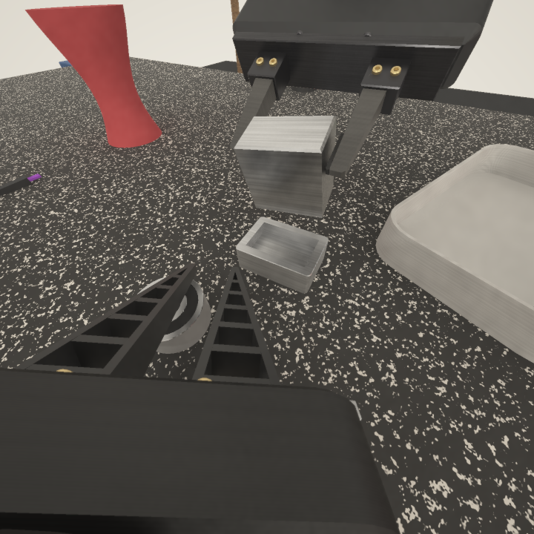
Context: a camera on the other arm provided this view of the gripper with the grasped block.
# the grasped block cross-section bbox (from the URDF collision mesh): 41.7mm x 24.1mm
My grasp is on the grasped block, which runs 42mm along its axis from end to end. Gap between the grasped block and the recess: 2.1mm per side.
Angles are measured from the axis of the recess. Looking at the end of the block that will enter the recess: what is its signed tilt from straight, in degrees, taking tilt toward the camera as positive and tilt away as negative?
-11°
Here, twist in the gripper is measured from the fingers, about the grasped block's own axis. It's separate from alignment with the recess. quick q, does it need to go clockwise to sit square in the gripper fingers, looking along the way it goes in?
yes
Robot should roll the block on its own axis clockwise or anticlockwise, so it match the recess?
clockwise
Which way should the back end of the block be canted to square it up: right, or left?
It should be canted right.
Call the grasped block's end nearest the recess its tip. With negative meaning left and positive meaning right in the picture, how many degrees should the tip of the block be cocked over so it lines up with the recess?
-10°
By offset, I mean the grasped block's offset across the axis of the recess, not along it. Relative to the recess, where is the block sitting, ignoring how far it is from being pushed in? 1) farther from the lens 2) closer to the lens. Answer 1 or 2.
1
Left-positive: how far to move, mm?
5.9 mm
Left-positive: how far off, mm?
-5.9 mm
